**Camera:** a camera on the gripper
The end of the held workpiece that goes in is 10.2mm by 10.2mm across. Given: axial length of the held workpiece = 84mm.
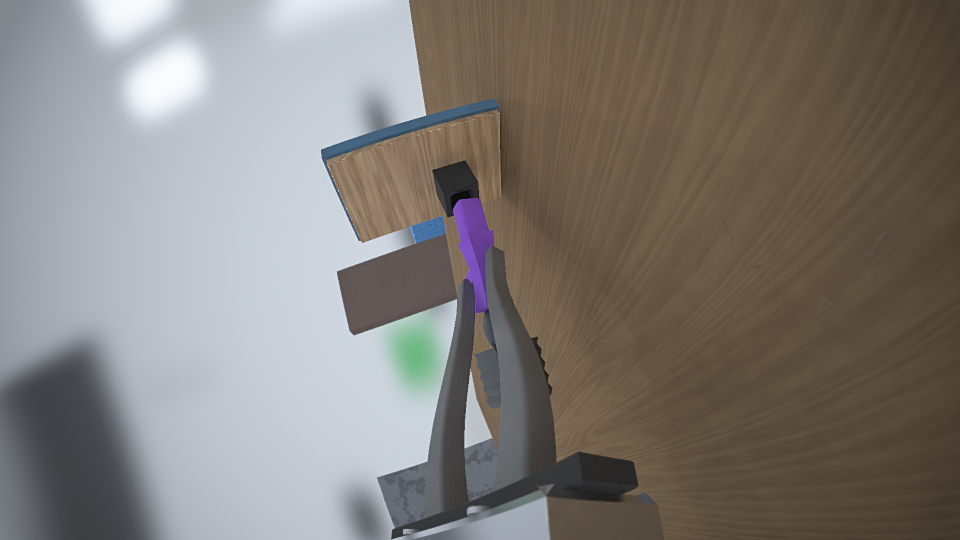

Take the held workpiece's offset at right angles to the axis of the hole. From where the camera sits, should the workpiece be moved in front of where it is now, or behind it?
behind
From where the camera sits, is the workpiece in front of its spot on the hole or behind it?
in front
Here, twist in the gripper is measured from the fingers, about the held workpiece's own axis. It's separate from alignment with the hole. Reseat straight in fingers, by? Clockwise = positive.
+22°
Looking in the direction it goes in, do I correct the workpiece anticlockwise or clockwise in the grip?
clockwise
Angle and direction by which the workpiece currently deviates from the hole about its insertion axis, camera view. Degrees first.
17° clockwise
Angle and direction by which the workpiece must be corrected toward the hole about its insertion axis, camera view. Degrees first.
17° counterclockwise
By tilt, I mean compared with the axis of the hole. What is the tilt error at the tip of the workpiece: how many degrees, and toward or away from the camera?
18° toward the camera
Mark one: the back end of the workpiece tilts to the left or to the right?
left
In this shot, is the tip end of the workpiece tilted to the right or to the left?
It's tilted to the right.
